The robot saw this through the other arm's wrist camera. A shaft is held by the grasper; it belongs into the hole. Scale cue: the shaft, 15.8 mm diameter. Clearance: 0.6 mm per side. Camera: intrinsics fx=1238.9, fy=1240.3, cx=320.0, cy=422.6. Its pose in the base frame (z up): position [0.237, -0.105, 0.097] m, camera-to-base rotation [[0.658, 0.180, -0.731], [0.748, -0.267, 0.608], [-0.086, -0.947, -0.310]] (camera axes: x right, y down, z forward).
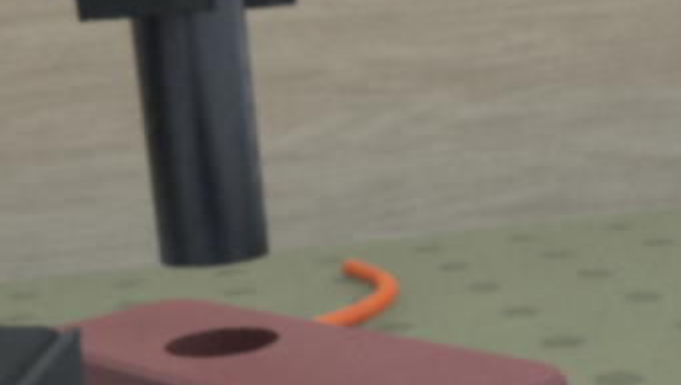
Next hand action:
It's lined up and straight, so guide it straight in.
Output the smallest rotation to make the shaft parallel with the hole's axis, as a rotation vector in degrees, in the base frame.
[0, 0, 0]
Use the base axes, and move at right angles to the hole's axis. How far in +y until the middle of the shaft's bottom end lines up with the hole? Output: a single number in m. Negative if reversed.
-0.0006
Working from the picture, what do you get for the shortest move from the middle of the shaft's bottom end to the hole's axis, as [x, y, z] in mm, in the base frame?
[0.1, -0.6, 0.0]
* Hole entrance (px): x=222, y=341
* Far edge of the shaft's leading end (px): x=214, y=247
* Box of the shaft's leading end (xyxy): [160, 245, 269, 268]
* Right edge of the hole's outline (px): x=279, y=335
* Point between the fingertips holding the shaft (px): x=195, y=12
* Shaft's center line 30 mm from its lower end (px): x=190, y=39
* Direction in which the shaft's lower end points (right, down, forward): [0.09, 0.95, 0.31]
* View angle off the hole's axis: 76 degrees
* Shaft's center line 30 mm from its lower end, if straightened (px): x=190, y=39
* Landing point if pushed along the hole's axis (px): x=224, y=340
